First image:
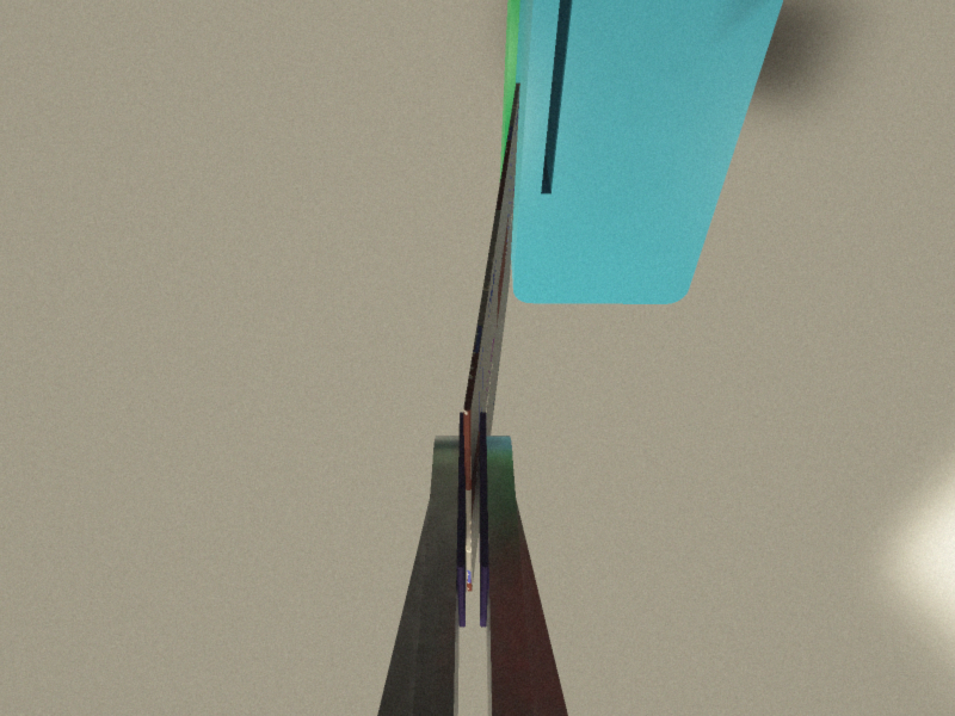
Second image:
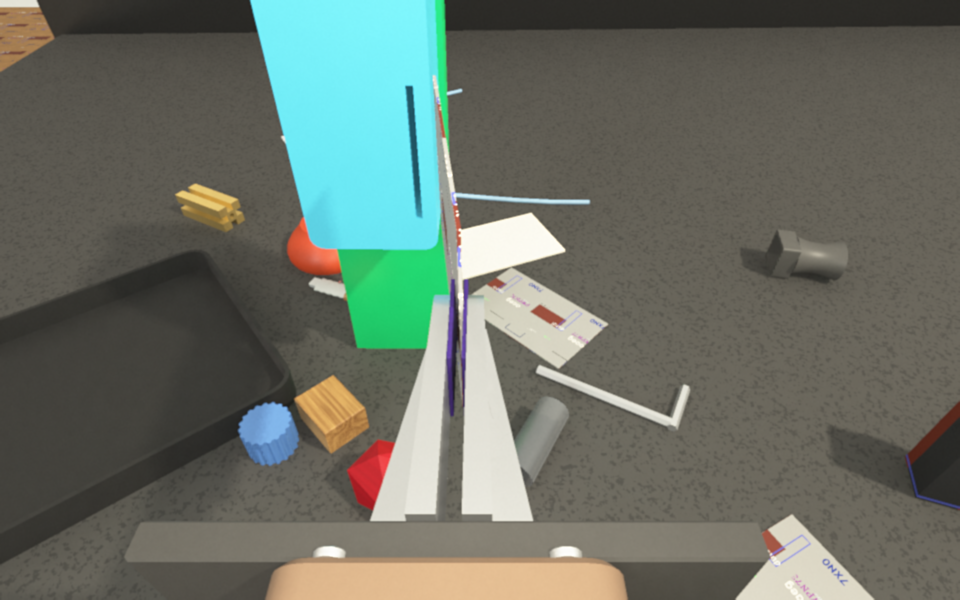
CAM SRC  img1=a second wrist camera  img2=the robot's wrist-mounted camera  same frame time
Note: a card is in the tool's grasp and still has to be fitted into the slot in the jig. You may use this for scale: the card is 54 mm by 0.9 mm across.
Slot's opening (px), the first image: (556, 96)
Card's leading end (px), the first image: (512, 193)
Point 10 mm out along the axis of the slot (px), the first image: (559, 115)
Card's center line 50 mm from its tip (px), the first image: (491, 345)
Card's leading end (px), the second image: (438, 156)
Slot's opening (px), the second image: (414, 158)
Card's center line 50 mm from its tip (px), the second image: (449, 239)
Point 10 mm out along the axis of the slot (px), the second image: (412, 170)
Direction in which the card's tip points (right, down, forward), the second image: [-0.12, -0.65, 0.75]
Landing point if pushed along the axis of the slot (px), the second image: (442, 126)
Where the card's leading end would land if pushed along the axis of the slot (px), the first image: (508, 144)
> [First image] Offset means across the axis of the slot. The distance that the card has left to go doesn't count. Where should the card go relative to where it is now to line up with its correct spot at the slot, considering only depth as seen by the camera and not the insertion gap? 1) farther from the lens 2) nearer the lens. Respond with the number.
2
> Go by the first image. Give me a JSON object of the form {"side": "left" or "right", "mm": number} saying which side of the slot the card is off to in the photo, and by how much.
{"side": "left", "mm": 13.4}
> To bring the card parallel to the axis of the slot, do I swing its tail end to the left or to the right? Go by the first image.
Right
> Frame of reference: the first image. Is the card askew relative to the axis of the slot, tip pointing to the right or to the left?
Right
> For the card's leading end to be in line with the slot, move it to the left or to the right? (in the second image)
Left
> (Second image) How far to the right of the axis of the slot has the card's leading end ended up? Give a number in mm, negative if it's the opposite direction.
8.4
